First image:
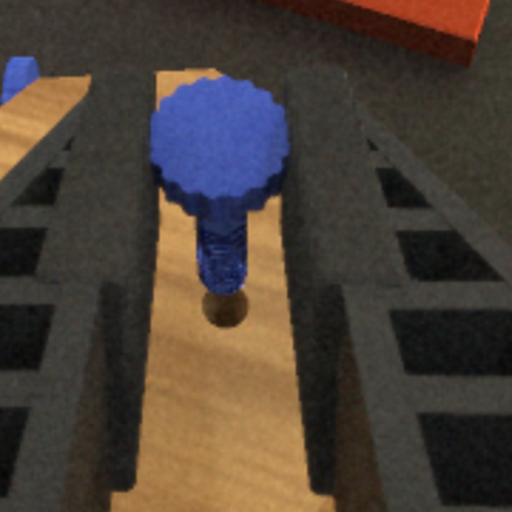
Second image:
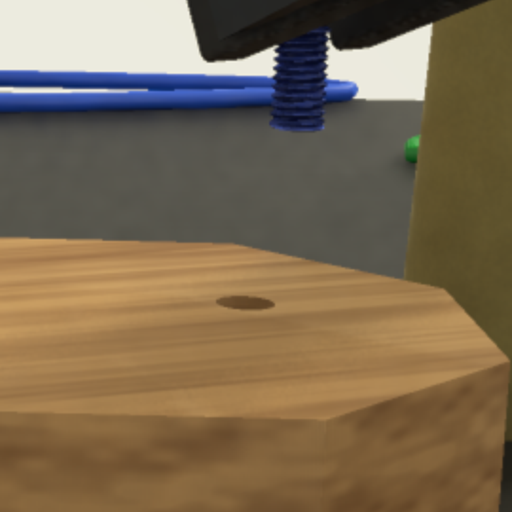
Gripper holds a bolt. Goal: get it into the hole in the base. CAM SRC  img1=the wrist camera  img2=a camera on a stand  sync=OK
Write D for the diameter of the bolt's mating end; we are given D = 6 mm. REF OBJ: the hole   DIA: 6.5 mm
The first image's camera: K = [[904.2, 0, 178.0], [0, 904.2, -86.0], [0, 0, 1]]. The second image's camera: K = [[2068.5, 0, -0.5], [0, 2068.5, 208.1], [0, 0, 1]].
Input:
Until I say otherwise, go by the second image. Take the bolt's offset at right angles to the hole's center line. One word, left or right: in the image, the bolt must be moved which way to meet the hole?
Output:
left

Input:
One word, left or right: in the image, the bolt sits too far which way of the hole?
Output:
right

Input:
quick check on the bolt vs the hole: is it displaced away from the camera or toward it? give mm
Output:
toward the camera, 4 mm

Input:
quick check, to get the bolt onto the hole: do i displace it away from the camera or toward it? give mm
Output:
away from the camera, 4 mm

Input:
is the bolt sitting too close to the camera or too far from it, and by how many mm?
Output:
too close to the camera, 4 mm
